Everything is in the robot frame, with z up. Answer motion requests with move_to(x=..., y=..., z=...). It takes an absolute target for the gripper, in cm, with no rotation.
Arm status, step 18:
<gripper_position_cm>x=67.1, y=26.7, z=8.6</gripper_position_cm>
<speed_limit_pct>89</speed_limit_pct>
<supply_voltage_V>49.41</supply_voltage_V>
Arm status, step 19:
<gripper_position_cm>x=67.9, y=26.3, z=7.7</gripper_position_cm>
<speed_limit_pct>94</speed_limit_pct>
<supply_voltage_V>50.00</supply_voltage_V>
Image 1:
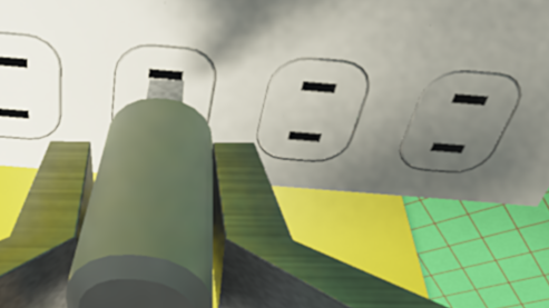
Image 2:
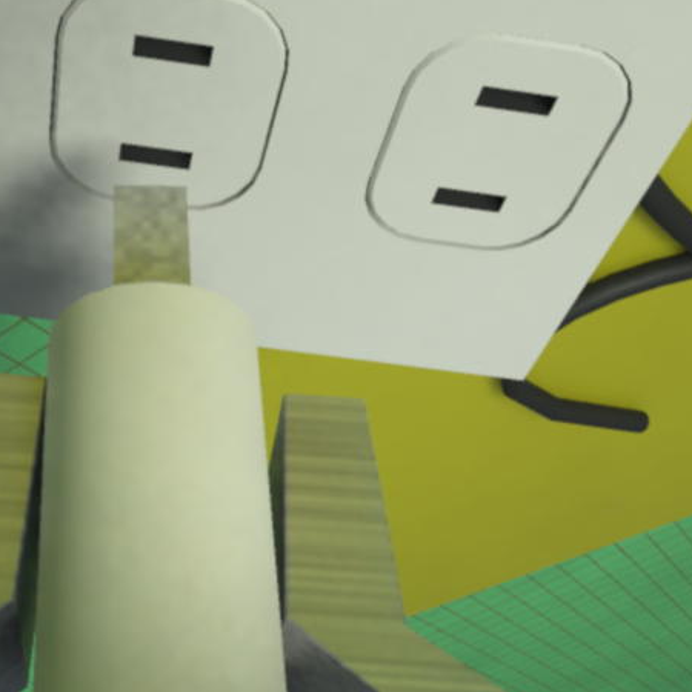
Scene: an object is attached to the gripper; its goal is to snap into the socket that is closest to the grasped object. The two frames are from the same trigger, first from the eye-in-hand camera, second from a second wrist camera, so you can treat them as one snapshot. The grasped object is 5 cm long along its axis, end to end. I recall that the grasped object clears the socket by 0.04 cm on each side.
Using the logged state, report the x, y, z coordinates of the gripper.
x=67.9, y=26.3, z=7.7

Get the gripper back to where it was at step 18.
move_to(x=67.1, y=26.7, z=8.6)
